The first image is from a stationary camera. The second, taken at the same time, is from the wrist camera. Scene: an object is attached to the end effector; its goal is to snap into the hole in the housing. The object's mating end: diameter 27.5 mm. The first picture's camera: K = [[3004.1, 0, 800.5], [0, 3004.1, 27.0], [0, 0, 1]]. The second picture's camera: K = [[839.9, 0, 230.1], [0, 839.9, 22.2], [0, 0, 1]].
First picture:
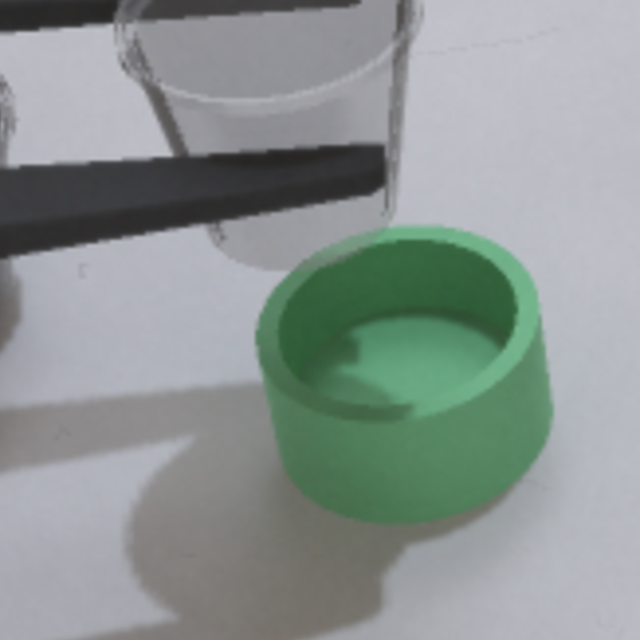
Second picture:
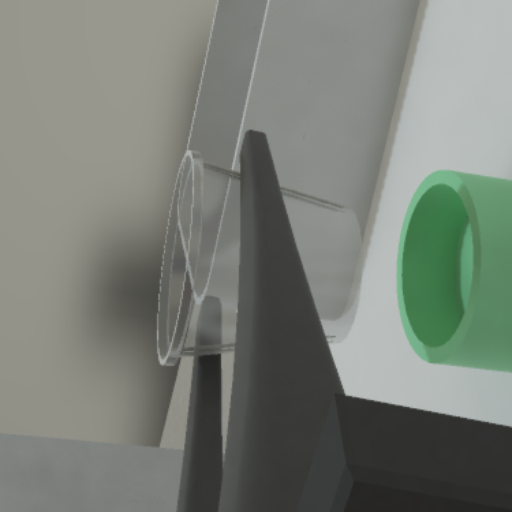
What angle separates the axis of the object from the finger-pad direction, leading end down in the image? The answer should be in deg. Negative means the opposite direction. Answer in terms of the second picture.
-2

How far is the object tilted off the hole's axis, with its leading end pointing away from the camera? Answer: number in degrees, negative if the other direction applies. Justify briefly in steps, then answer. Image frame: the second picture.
Leading end at (340, 273)
30 mm back along its center line: (199, 256)
If it were straight, that would be at (200, 254)
The difference has a component of 1.0 px farther from the camera
At about 0.9 px/mm, that's 1.0 / 0.9 = 1.1 mm
Its rear end leans asin(1.1 / 30) = 2° that way, so its leading end points closer to the camera
So: -2

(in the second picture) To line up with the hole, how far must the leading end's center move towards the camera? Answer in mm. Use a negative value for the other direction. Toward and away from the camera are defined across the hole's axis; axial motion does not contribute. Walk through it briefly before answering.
The second picture: leading end at (340, 273), hole at (434, 263)
The first picture: leading end at (301, 209), hole at (397, 319)
Let g be the gap along the axis, d the offset away from the second picture's camera, and s the offset downward in the second picture
s ≈ 4.8 mm
In the second picture it looks 18.8 mm out along the axis: 0.9 g + 0.43 d - 0.01 s = 18.8
In the first picture it looks -10.8 mm across the axis (right is positive): 0.86 d - 0.51 s = -10.8
Solving: g = 25.6 mm, d = -9.7 mm
So: -9.7
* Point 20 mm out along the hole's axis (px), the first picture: (380, 220)
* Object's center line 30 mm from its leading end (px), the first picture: (273, 40)
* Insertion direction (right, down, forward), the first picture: [0.05, 0.79, 0.62]
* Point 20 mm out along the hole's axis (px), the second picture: (351, 251)
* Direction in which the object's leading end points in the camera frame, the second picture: [0.98, 0.16, 0.14]
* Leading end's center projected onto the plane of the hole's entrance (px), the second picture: (452, 288)
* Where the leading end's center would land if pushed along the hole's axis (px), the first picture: (326, 337)
